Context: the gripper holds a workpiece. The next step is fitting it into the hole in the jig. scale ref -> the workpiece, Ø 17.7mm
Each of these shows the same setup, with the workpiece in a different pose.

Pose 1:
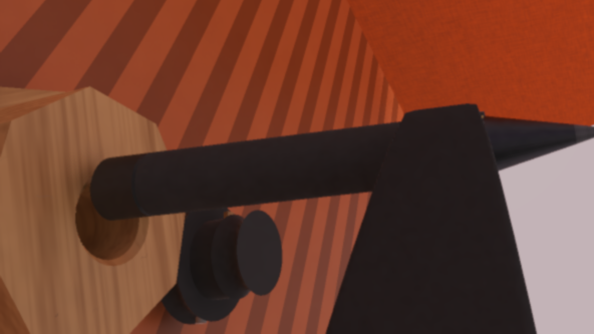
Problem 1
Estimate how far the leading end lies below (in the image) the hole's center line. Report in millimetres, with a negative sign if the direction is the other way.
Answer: -7.9

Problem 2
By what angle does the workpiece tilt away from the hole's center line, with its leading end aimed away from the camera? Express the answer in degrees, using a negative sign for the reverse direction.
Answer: -6

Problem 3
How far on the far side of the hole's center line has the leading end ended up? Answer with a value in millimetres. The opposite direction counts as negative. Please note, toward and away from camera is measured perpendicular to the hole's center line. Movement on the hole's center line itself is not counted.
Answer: -3.9
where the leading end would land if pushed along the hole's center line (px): (100, 190)

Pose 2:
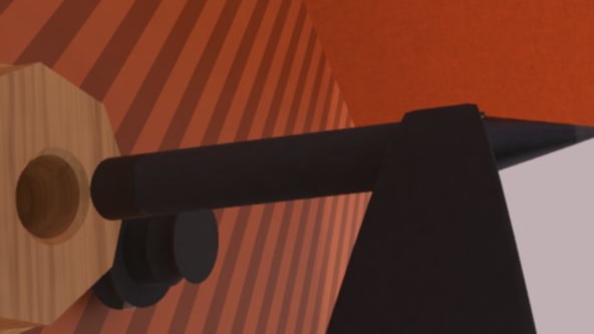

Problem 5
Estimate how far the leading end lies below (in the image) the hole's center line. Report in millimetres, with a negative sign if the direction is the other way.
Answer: 0.0

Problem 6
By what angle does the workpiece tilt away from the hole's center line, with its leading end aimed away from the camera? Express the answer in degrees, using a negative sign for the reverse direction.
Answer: 0

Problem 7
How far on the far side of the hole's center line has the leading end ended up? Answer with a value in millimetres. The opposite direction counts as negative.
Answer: 0.2
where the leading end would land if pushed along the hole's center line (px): (56, 195)

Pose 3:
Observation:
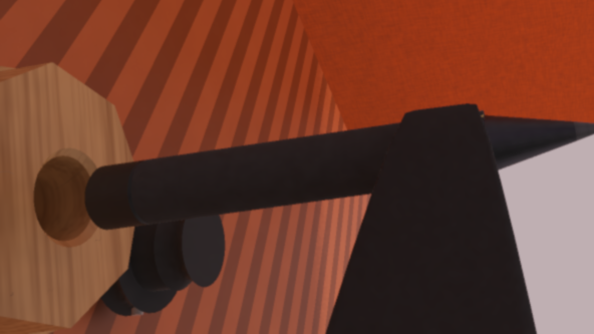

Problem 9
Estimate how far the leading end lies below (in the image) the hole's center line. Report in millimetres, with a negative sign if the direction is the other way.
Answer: 1.6

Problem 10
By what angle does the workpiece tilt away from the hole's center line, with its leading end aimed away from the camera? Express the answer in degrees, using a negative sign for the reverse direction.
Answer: 0

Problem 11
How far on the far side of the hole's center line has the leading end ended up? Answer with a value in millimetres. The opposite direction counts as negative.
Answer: -1.3
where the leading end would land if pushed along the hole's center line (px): (68, 203)

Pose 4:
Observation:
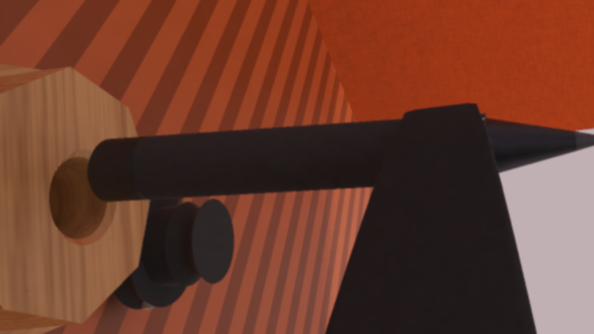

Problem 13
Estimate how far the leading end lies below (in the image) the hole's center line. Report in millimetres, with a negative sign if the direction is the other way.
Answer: -6.7

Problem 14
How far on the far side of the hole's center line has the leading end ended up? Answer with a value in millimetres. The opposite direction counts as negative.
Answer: -5.4
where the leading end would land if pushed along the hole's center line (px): (70, 174)

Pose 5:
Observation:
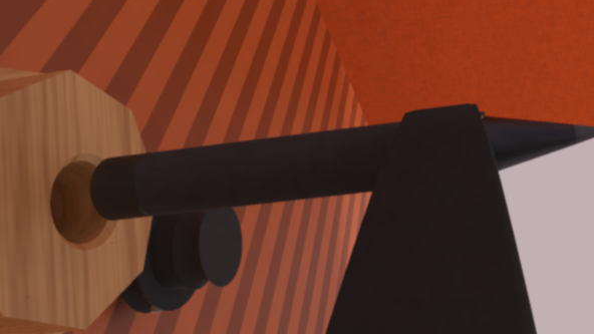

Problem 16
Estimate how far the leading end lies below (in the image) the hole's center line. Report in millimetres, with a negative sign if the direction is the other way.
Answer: -2.6

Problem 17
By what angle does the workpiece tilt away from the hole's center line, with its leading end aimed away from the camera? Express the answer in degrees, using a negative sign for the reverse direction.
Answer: -1

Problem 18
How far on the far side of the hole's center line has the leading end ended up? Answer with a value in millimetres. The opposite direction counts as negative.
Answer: -2.9
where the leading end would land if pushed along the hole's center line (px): (80, 193)

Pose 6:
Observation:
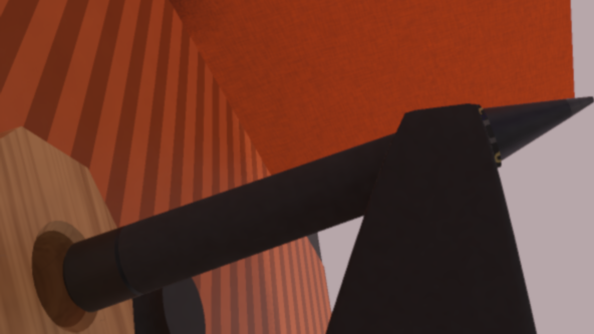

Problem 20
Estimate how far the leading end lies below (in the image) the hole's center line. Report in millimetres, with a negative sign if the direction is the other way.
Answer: 1.7

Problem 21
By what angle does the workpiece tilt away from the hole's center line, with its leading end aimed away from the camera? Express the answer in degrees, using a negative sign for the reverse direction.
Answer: 0

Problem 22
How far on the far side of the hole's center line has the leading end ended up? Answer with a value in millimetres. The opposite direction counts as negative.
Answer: 1.7
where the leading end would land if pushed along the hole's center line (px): (74, 280)

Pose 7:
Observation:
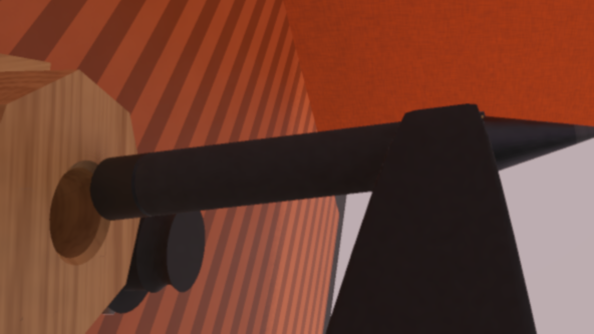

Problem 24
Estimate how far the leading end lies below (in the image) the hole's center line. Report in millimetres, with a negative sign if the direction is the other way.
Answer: -6.0

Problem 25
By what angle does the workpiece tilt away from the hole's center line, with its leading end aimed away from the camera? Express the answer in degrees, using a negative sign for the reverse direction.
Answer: 7

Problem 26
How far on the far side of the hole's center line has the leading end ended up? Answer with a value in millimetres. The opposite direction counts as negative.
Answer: 7.1
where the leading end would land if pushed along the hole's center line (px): (100, 189)

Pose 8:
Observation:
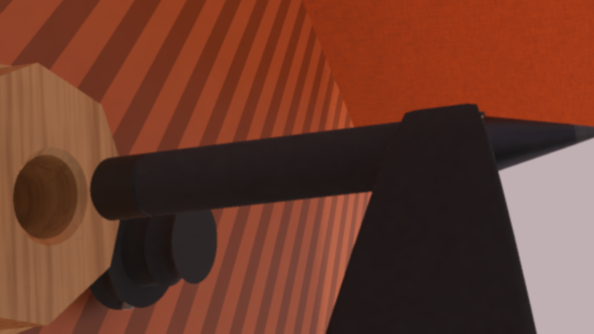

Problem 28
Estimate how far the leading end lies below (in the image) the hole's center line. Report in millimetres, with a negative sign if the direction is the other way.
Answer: 0.0

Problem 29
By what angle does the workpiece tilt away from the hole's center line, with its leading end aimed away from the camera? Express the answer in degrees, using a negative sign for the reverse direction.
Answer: 0

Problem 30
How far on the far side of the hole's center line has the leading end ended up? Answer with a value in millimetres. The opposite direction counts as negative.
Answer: 0.0
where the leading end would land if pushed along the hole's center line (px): (53, 195)
